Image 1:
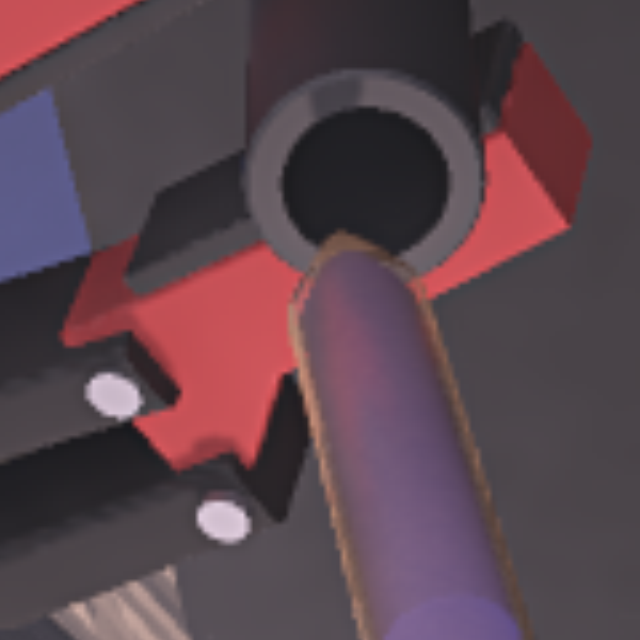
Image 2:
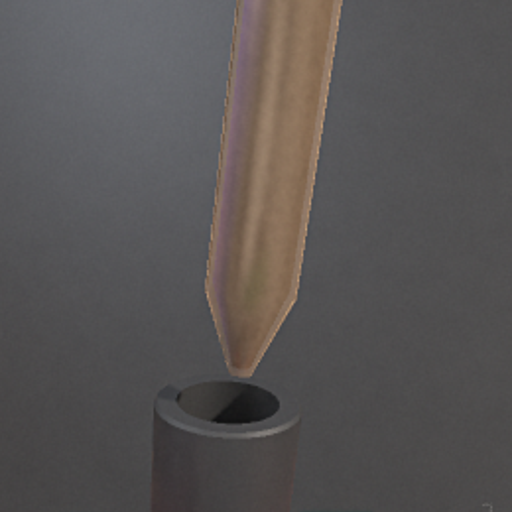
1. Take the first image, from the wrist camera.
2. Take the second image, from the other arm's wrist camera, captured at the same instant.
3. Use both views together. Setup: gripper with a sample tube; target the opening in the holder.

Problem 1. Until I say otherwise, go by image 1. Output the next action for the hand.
Tilt the sample tube's back end 7° left, pivoting on its tip. Move the sample tube 1.8 mm right and 2.0 mm towards the camera. Then guide it straight in.

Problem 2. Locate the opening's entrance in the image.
(365,186)

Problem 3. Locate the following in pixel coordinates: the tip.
(340,247)

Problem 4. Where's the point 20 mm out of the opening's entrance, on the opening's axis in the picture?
(371,354)

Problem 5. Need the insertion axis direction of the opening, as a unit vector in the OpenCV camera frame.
[-0.02, -0.72, 0.69]

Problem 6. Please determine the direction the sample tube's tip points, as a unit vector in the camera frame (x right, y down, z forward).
[-0.15, -0.70, 0.70]

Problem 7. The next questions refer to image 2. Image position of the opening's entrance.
(228,401)

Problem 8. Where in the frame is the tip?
(240,373)

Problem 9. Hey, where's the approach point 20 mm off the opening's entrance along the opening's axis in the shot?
(243,211)

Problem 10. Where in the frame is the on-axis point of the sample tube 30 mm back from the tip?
(282,46)

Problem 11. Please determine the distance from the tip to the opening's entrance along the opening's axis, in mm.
4.3 mm

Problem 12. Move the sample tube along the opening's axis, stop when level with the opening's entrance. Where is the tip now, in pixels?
(236,411)

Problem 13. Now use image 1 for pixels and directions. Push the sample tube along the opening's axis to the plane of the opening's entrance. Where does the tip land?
(339,213)
